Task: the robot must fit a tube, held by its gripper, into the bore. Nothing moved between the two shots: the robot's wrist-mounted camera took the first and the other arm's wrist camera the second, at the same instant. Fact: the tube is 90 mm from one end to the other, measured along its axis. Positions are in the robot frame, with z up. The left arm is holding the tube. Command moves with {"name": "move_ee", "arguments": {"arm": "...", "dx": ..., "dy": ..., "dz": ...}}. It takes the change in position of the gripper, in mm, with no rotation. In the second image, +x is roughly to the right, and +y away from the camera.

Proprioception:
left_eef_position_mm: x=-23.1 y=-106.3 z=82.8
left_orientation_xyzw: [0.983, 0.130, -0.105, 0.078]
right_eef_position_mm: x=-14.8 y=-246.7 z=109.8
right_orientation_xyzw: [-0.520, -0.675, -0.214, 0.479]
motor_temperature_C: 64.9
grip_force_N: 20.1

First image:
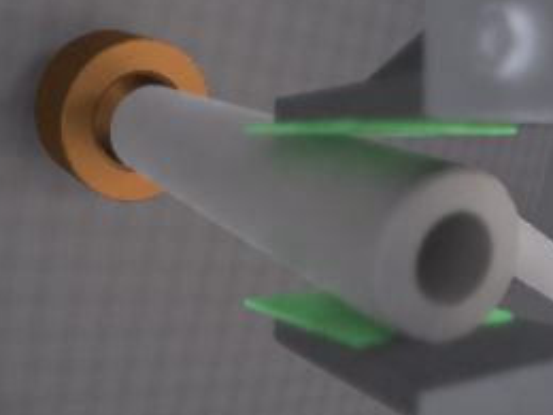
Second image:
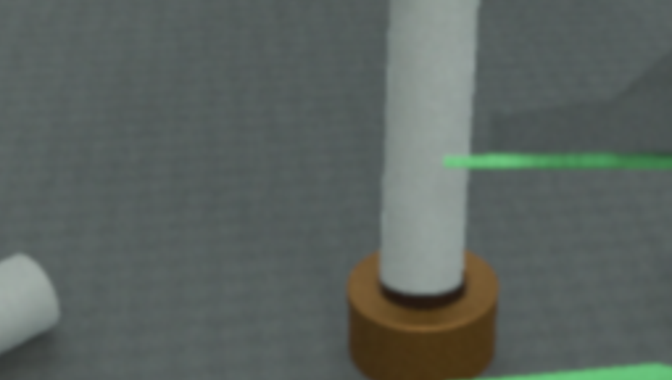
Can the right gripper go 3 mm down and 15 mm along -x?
{"name": "move_ee", "arguments": {"arm": "right", "dx": -15.0, "dy": 0.0, "dz": -3.0}}

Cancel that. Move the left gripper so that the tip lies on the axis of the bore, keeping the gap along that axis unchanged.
{"name": "move_ee", "arguments": {"arm": "left", "dx": 0.5, "dy": 1.7, "dz": 0.0}}

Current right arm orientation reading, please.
[-0.520, -0.675, -0.214, 0.479]
